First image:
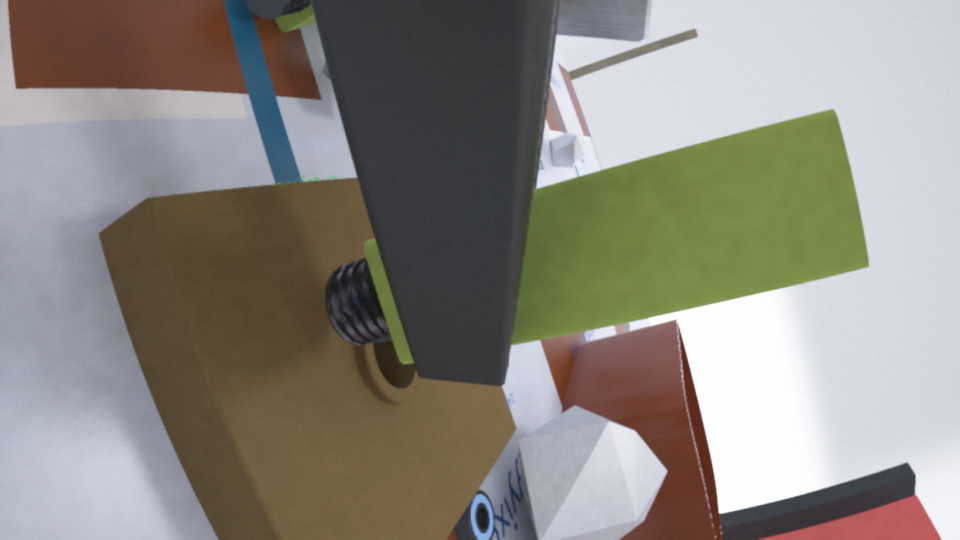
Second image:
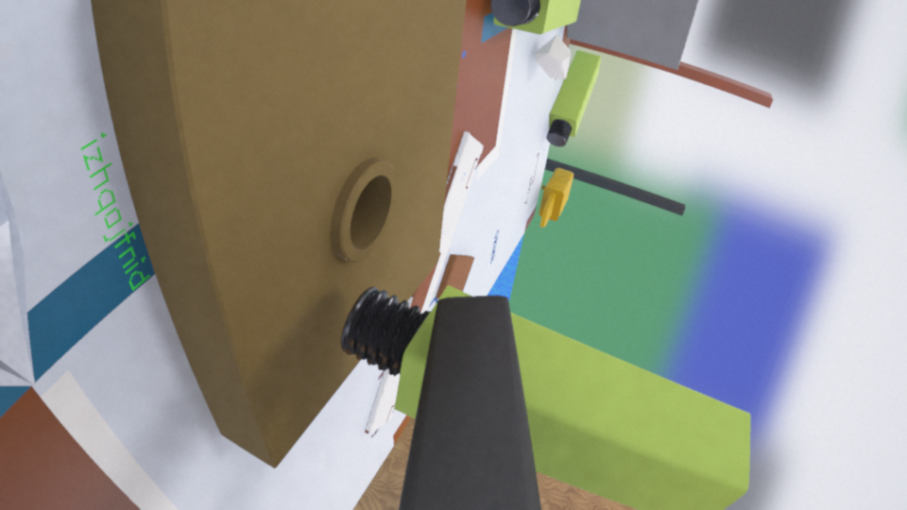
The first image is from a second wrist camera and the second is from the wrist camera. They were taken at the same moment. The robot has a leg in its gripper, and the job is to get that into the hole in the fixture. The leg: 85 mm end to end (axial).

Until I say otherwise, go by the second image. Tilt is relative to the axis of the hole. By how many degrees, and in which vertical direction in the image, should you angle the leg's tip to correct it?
2° down
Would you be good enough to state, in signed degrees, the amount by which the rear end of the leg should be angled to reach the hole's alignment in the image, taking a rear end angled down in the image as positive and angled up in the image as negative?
-2°
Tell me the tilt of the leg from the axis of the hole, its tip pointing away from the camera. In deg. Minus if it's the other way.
-5
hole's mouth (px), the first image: [395, 352]
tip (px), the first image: [351, 305]
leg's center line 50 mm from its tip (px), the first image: [609, 241]
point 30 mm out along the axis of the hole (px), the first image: [519, 321]
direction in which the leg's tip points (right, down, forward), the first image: [-0.87, 0.22, 0.45]
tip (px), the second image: [358, 318]
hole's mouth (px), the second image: [371, 212]
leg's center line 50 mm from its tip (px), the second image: [579, 416]
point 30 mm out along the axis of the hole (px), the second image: [503, 259]
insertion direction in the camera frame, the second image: [-0.90, -0.33, 0.27]
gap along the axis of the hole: 5.2 mm
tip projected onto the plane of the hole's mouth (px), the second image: [338, 309]
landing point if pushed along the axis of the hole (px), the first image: [331, 311]
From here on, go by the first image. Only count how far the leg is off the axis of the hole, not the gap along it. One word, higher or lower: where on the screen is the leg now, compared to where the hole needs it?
higher
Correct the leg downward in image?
Yes
